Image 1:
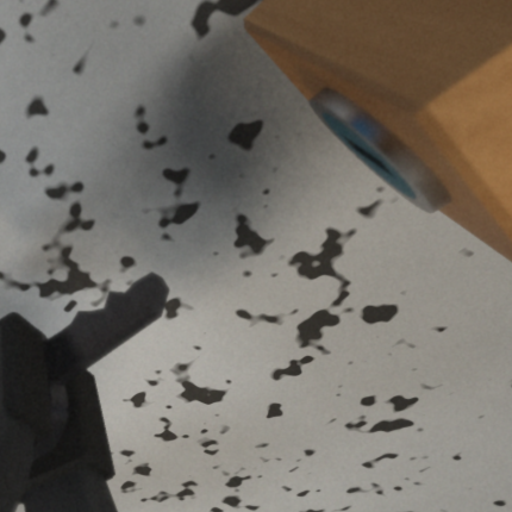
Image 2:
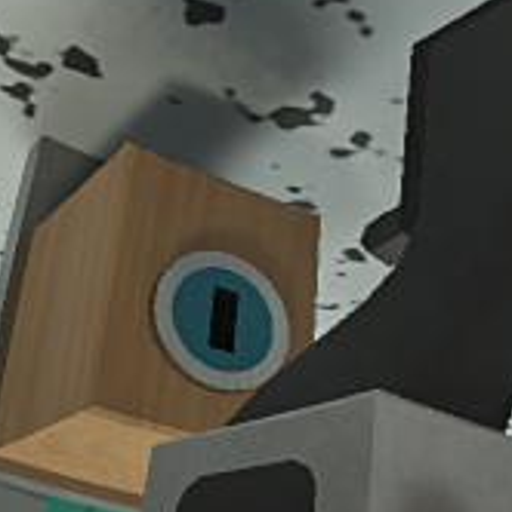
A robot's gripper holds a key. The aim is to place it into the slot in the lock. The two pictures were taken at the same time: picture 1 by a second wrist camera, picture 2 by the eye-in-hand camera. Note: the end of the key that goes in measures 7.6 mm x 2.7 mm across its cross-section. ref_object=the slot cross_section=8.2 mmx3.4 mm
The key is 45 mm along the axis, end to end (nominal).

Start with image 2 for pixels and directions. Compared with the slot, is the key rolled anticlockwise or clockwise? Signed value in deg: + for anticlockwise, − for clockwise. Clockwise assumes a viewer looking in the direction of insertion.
-18.2
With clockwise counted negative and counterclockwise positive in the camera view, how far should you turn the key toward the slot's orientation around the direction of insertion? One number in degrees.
+18.2°
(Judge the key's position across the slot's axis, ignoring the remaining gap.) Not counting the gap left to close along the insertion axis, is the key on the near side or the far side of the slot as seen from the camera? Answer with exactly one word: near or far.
far
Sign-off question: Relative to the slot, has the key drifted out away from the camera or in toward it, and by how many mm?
Out away from the camera, 1.9 mm
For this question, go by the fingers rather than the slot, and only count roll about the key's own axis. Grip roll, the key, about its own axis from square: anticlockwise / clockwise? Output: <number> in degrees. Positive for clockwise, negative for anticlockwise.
14.3
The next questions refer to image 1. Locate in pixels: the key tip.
(160, 280)
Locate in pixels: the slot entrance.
(366, 154)
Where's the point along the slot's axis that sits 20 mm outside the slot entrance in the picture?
(221, 256)
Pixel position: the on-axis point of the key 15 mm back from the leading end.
(85, 337)
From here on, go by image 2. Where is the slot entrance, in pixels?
(223, 319)
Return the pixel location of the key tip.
(373, 241)
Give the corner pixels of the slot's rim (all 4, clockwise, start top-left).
(214, 285), (239, 293), (233, 354), (207, 346)
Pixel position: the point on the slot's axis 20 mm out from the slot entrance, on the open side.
(312, 269)
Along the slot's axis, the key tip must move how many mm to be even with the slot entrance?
28.4 mm
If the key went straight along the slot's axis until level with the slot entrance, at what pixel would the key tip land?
(238, 317)
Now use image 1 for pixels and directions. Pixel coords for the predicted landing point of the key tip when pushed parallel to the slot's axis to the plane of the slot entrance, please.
(354, 141)
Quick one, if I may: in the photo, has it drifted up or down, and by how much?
Up, 1.9 mm
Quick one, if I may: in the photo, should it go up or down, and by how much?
Down, 1.9 mm
